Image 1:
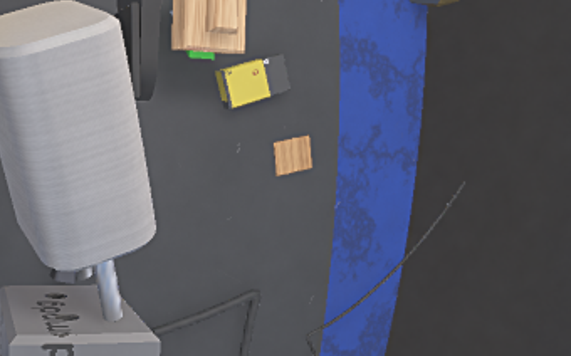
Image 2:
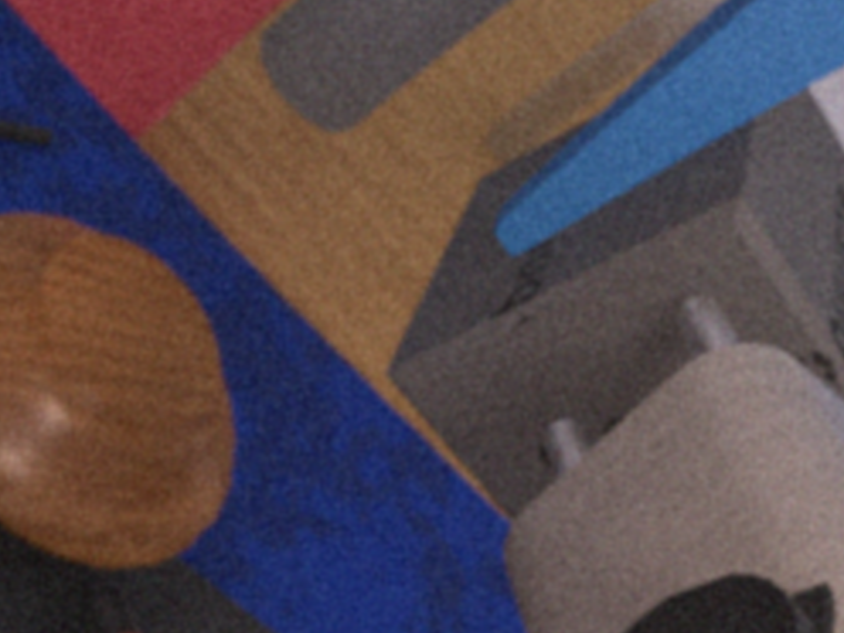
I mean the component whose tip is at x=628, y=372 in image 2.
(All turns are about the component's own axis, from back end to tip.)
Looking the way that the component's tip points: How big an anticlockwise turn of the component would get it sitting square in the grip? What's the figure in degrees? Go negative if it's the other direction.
-11
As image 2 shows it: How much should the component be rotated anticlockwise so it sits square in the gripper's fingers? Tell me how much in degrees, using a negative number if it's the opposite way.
-11
